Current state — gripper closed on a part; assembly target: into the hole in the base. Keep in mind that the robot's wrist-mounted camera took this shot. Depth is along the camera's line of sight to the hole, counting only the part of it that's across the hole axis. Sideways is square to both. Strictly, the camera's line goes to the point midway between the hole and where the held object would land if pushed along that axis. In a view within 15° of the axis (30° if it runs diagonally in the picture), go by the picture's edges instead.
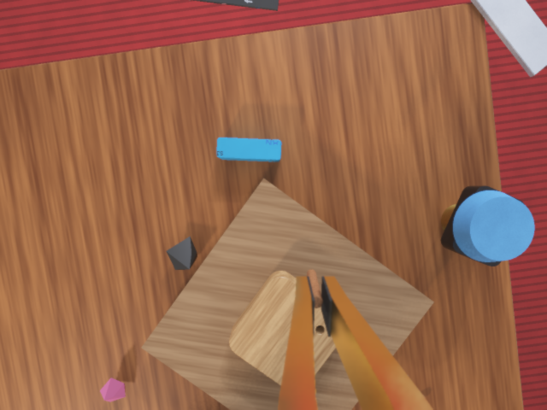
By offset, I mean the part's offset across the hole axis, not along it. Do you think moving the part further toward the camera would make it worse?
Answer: Yes
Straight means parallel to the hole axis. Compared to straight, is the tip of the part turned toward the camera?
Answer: No
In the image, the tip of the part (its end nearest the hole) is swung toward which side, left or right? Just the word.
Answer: right
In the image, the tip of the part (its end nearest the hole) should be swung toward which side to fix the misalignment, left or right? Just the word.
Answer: left
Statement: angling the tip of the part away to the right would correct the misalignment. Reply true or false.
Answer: false
